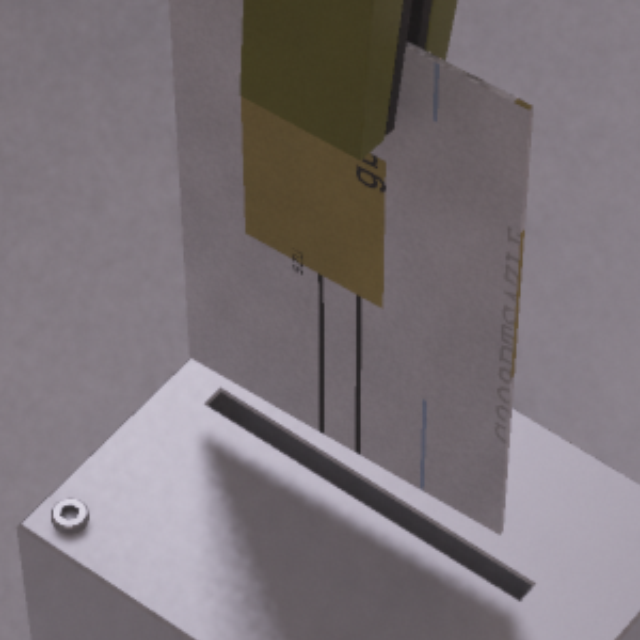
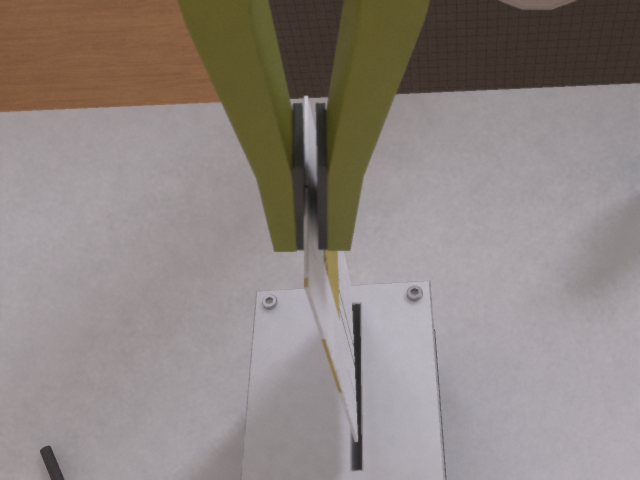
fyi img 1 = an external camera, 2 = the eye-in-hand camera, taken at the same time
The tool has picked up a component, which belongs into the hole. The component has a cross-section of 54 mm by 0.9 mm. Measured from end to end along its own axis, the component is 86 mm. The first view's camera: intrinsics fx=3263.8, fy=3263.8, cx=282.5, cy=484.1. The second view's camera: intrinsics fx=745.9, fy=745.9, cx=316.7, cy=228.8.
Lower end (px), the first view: (343, 443)
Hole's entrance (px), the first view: (366, 491)
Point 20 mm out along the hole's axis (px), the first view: (367, 406)
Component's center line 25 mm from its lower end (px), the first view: (343, 331)
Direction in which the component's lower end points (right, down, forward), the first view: [0.01, 0.59, 0.80]
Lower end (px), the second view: (352, 357)
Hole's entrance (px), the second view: (356, 380)
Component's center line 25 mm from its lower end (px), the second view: (342, 318)
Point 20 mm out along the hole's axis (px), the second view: (348, 352)
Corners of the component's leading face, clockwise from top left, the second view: (348, 287), (351, 286), (357, 437), (354, 437)
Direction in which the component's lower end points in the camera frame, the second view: [0.16, 0.58, 0.80]
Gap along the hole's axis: 8 mm
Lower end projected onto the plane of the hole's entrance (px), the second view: (355, 368)
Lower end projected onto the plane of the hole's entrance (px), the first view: (343, 477)
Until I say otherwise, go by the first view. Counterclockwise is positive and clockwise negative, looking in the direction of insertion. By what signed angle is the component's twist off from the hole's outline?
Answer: +2°
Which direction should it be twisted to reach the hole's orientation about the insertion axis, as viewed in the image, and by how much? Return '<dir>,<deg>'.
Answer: clockwise,2
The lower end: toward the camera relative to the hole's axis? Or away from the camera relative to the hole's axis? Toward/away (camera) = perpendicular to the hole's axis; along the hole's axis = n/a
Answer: Away
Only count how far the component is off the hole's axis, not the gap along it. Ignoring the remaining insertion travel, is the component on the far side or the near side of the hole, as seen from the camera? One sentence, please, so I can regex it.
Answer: It is on the far side.
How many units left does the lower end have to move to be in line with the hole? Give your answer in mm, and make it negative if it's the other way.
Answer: -3
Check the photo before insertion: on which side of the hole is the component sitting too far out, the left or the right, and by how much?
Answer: The left, 3 mm
